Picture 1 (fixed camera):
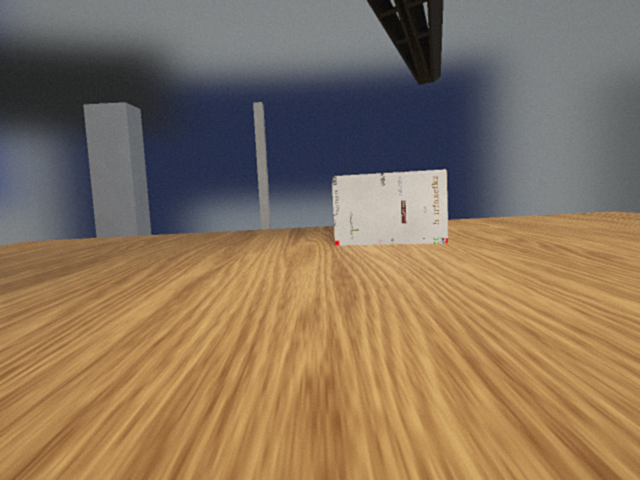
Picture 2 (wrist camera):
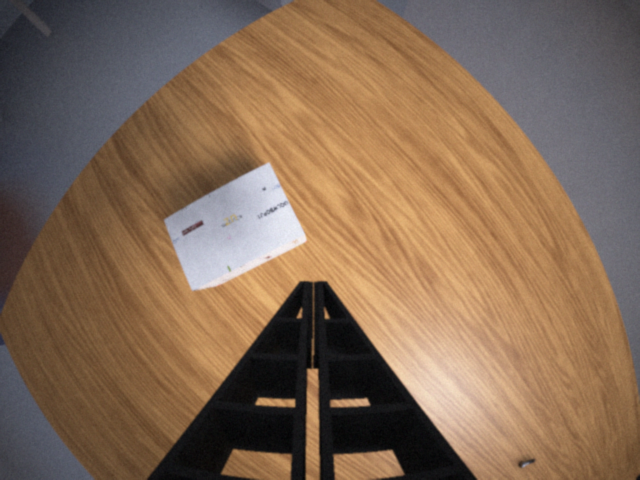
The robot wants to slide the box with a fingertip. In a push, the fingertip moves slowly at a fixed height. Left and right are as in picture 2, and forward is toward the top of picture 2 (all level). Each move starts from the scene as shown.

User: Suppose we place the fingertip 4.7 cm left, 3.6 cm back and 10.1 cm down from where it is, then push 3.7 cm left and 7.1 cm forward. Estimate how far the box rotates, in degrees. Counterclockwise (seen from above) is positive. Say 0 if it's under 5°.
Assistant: -42

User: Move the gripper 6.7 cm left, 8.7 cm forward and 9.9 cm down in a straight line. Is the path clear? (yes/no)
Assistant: no

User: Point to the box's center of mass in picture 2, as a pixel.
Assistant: [239, 231]
